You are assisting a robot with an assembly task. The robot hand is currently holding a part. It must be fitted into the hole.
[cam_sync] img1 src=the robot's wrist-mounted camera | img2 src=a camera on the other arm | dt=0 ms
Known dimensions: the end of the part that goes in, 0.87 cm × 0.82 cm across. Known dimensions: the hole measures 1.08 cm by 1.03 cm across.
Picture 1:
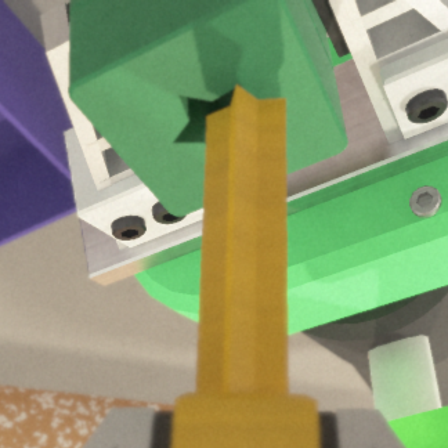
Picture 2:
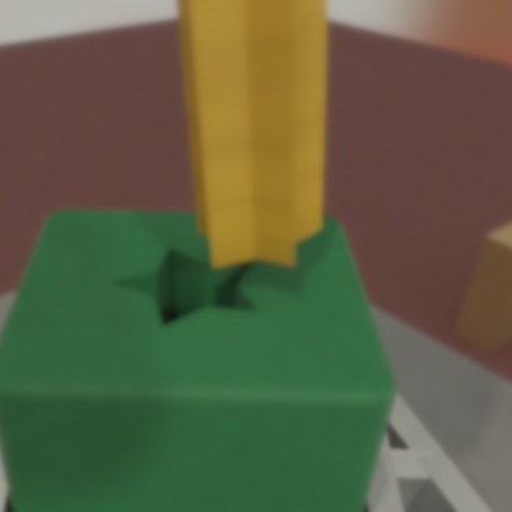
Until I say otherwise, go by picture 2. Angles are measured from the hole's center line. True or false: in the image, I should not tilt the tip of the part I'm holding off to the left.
False
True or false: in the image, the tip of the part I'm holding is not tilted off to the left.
True
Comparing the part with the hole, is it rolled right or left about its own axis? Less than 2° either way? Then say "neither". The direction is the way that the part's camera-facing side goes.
left
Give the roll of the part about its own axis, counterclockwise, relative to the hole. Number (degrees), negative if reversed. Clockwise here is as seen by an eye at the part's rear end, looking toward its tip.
-26
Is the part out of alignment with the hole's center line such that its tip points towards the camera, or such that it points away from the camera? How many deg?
away, 1°
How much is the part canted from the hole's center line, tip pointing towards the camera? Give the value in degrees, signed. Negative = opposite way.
-1
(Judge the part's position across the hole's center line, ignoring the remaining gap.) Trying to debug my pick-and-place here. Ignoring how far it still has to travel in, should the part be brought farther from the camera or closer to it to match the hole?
Closer
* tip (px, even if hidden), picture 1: [249, 113]
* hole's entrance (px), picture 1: [216, 123]
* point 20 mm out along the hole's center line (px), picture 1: [230, 269]
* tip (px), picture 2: [257, 245]
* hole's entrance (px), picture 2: [191, 284]
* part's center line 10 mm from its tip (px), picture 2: [252, 96]
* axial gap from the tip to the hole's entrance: 2.3 mm
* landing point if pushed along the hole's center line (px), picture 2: [254, 275]
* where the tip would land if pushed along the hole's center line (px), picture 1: [247, 97]
